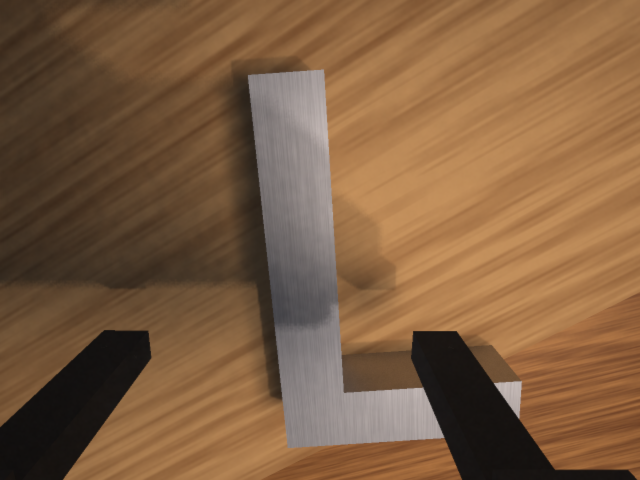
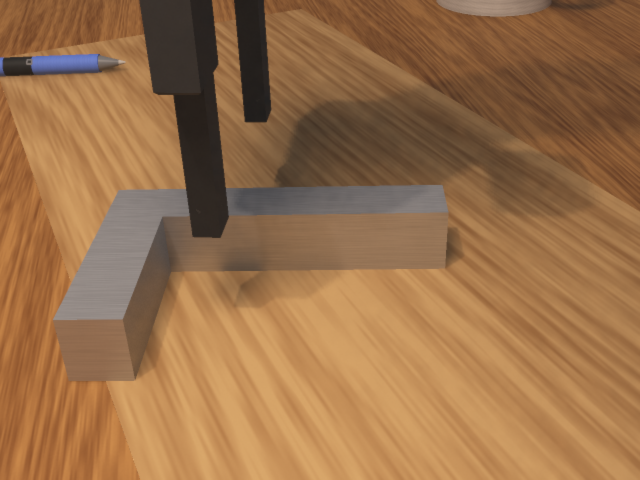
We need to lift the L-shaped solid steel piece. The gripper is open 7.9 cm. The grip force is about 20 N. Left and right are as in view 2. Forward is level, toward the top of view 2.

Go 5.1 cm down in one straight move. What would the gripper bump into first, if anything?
The table
